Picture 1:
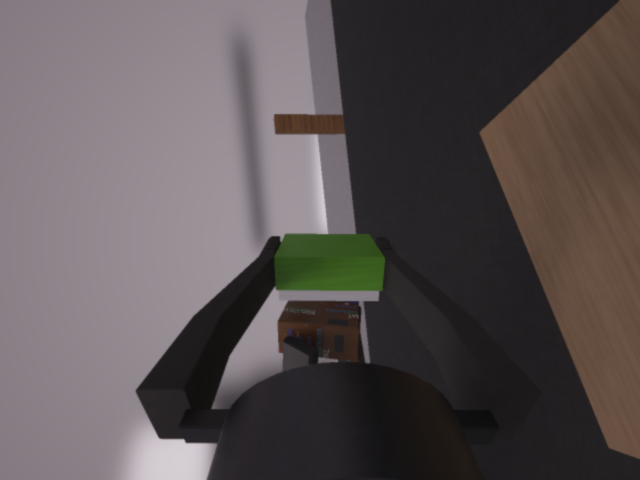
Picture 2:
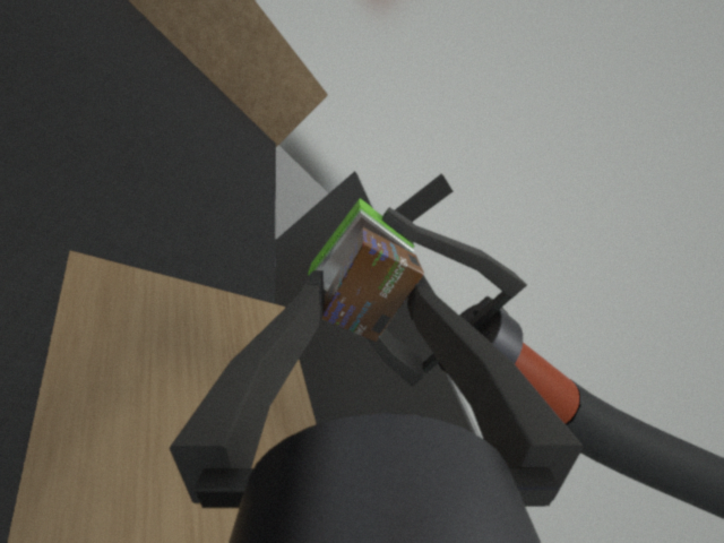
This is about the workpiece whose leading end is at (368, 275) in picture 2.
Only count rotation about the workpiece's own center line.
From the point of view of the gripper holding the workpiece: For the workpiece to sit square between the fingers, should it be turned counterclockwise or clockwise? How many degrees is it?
counterclockwise, 27 deg

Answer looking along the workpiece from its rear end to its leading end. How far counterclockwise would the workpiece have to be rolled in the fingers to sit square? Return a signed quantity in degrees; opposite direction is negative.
27

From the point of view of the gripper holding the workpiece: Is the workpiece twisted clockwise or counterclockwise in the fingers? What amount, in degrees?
clockwise, 27 deg

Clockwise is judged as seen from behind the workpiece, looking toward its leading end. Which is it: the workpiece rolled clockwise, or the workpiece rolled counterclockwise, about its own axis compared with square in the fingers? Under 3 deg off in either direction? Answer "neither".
clockwise

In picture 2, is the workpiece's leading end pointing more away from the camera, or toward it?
away
